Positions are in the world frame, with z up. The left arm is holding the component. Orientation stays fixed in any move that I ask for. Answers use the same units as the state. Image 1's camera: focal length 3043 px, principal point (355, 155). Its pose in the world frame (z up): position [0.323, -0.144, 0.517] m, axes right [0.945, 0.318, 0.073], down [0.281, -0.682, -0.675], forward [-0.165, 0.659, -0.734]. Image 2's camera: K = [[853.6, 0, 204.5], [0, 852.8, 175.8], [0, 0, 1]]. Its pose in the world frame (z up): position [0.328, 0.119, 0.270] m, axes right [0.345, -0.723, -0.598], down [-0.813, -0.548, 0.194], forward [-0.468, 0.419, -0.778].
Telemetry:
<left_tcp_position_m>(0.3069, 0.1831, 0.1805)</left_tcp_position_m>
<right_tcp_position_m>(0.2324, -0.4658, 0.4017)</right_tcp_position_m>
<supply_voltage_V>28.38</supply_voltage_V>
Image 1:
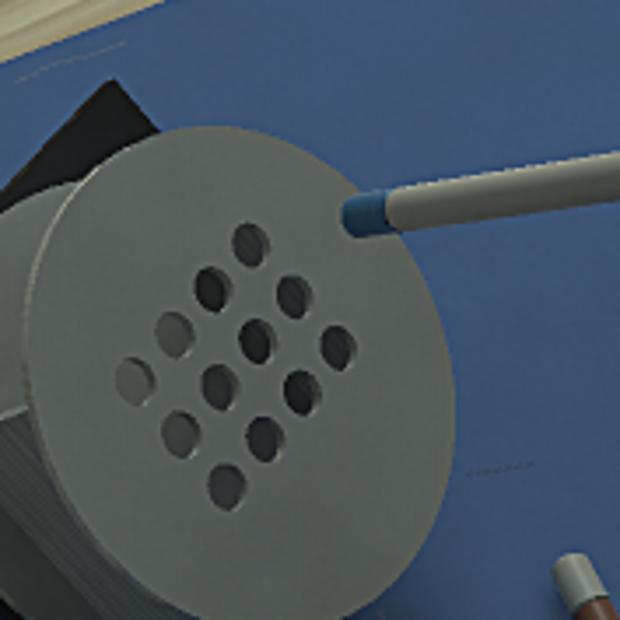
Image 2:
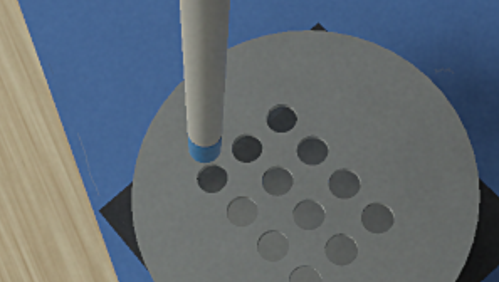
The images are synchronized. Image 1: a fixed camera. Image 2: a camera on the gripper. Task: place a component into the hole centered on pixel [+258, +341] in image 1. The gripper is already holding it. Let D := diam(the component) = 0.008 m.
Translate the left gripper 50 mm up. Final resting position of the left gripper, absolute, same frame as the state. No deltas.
(0.3069, 0.1831, 0.2305)
